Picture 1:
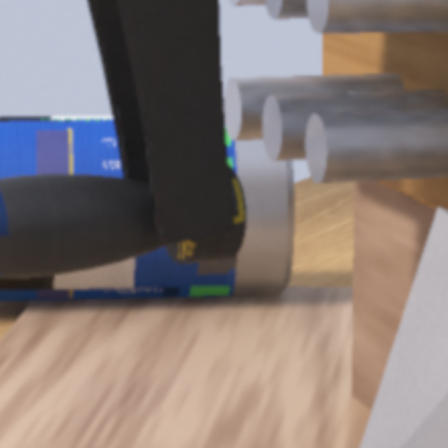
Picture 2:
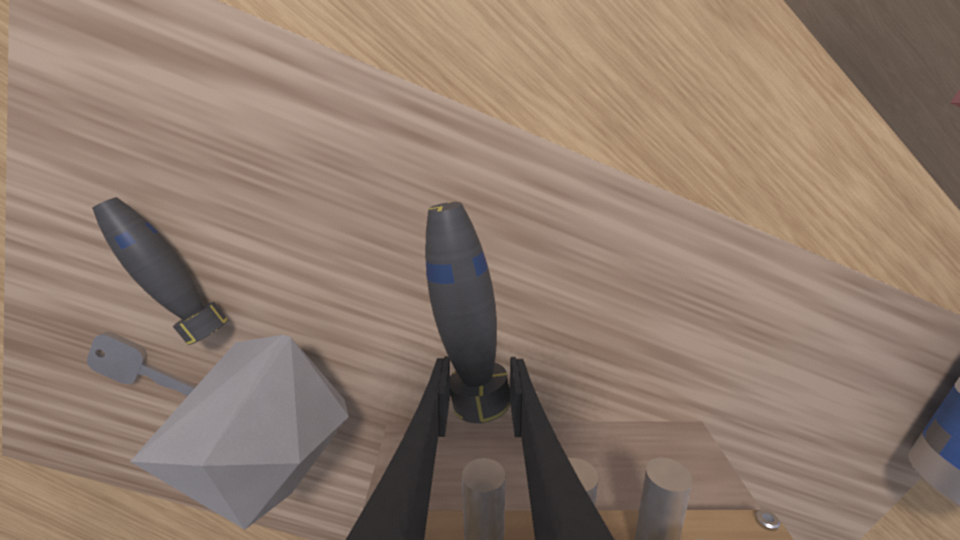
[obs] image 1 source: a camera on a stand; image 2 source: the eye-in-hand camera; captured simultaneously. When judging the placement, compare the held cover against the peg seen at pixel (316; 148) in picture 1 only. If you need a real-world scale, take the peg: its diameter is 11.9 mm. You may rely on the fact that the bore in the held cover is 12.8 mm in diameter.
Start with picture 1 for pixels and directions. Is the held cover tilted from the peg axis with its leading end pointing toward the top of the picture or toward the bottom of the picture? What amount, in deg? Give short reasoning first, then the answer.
Leading end at x=226, y=210
30 mm back along its center line: x=57, y=224
If it were straight, that would be at x=49, y=219
The difference has a component of 4.4 px toward the bottom of the picture
At about 6.17 px/mm, that's 4.4 / 6.17 = 0.7 mm
Its back end leans asin(0.7 / 30) = 1° that way, so its leading end points toward the top of the picture
So: 1° up
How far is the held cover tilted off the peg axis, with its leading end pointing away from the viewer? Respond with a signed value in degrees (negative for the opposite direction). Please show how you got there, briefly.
If it were straight, the held cover would be seen about 74° from end-on
It's seen about 66° from end-on
Its back end leans 74 - 66 = 8° toward the viewer, so its leading end points away from the viewer
So: +8
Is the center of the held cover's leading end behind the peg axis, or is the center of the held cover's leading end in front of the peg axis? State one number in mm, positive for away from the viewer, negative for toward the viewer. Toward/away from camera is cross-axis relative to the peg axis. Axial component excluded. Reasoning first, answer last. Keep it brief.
Picture 1: leading end at x=226, y=210, peg at x=316, y=148
Picture 2: leading end at x=482, y=404, peg at x=483, y=474
Let g be the gap along the axis, d the offset away from picture 1's camera, and s the offset downward in picture 1
s ≈ 9.8 mm
In picture 1 it looks 15.4 mm out along the axis: 0.95 g + 0.31 d = 15.4
In picture 2 it looks -0.3 mm across the axis (right is positive): 0.99 d - 0.17 s = -0.3
Solving: g = 15.8 mm, d = 1.4 mm
So: +1.4
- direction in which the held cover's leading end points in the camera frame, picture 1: [0.86, -0.05, 0.51]
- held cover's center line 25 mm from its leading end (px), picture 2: x=467, y=326
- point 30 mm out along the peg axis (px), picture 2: x=483, y=382
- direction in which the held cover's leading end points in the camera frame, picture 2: [0.16, 0.92, 0.36]
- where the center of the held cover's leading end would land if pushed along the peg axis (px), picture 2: x=482, y=447
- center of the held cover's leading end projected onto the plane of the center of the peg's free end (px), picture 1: x=315, y=206
